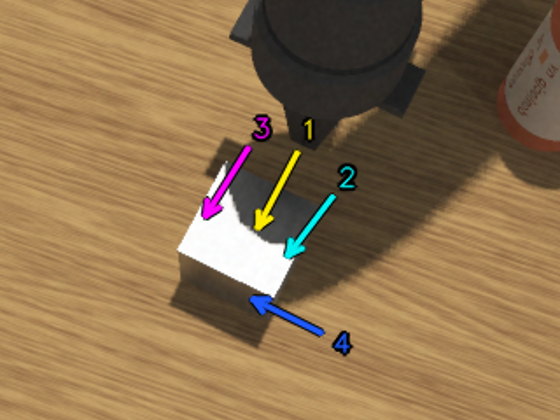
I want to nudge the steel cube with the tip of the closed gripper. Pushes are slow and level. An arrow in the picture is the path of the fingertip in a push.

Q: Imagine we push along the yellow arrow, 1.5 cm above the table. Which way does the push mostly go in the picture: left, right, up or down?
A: down

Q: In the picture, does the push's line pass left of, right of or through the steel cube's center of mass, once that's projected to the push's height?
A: Through it

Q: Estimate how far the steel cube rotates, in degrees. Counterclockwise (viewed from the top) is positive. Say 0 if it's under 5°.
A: 0
